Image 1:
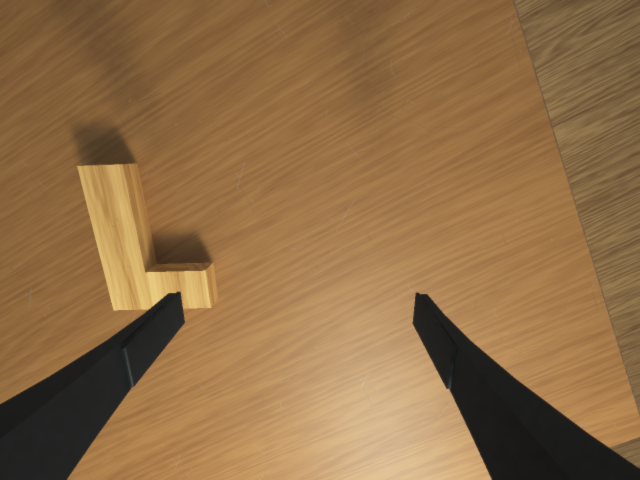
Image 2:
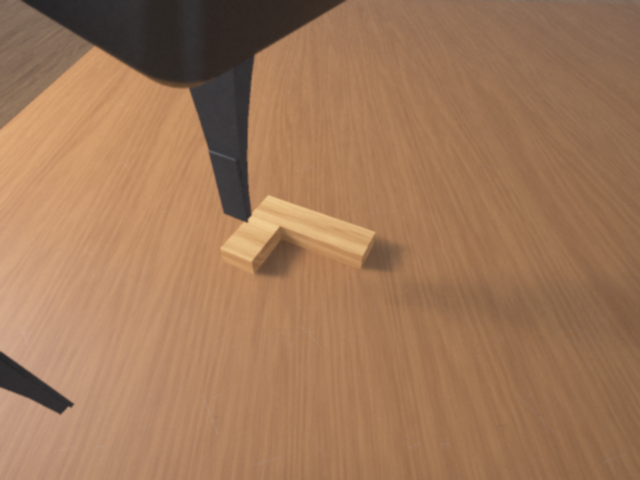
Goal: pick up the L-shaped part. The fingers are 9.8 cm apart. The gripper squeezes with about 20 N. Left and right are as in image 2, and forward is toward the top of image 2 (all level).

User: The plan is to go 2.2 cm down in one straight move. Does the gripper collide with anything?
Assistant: No.
